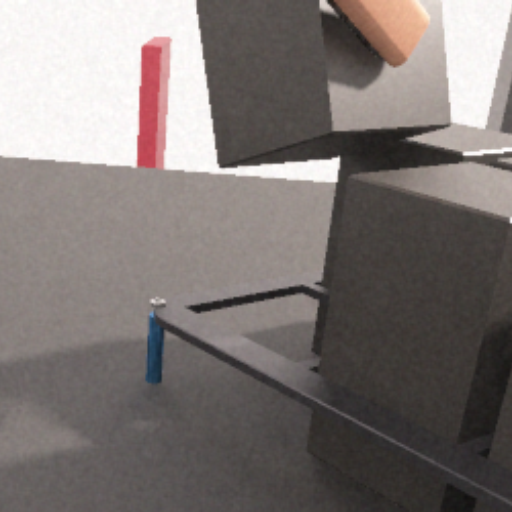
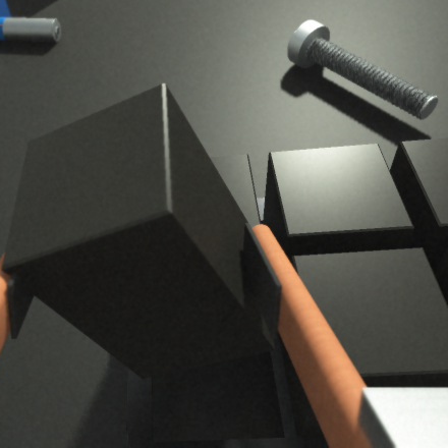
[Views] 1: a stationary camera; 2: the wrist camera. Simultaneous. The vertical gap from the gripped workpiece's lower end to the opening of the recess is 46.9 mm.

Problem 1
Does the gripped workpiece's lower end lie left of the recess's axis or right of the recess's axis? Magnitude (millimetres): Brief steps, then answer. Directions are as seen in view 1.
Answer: Lower end at (332, 148), recess at (299, 319)
Gap along the axis ≈ 46.9 mm
Pushed straight in, it lands at (308, 313)
Its miss has a component of 8.2 px right
Scale that way ≈ 3.42 px/mm
Offset = 8.2 / 3.42 = 2.4 mm
=> right, 2.4 mm
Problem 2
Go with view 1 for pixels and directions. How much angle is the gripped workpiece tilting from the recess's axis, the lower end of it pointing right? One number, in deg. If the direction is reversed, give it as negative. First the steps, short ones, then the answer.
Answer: Lower end at (332, 148)
30 mm back along its center line: (319, 30)
If it were straight, that would be at (349, 25)
The difference has a component of 30.1 px left
At about 3.88 px/mm, that's 30.1 / 3.88 = 7.8 mm
Its top leans asin(7.8 / 30) = 15° that way, so its lower end points right
=> 15
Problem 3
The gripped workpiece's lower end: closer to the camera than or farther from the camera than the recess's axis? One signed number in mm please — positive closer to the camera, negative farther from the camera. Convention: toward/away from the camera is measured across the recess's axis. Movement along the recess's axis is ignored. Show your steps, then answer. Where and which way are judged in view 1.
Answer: View 1: lower end at (332, 148), recess at (299, 319)
View 2: lower end at (201, 303), recess at (212, 376)
Let g be the gap along the axis, d the offset away from view 1's camera, and s the offset to the right in view 1
s ≈ 2.4 mm
In view 1 it looks 46.2 mm out along the axis: 0.95 g + 0.32 d = 46.2
In view 2 it looks -2.6 mm across the axis (right is positive): -0.72 d + 0.69 s = -2.6
Solving: g = 46.6 mm, d = 5.9 mm
=> -5.9
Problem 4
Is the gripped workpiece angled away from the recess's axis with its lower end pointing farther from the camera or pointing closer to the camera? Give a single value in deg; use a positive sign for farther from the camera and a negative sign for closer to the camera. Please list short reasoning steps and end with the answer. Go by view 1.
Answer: If it were straight, the gripped workpiece would be seen about 81° from end-on
It's seen about 96° from end-on
Its top leans 96 - 81 = 15° farther from the camera, so its lower end points closer to the camera
=> -15
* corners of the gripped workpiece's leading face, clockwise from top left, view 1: (221, 168), (333, 135), (448, 127), (331, 159)
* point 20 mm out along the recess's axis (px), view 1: (308, 251)
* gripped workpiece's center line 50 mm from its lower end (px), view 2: (130, 221)
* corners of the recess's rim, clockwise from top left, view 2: (151, 324), (264, 318), (284, 437), (152, 442)
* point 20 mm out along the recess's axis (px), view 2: (211, 354)
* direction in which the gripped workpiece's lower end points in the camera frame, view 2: [0.46, 0.58, 0.67]
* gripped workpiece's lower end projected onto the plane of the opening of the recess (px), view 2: (205, 362)
